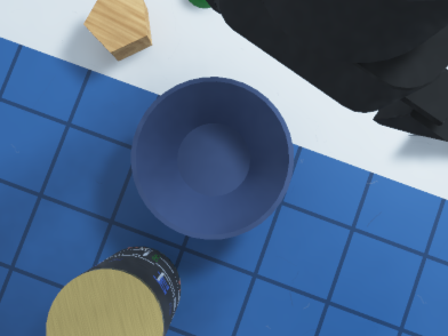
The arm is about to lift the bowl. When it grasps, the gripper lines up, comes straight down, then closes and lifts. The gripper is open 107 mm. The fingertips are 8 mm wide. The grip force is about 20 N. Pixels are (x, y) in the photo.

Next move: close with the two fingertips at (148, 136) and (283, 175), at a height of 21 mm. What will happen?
A finger hits the bowl on the way in.
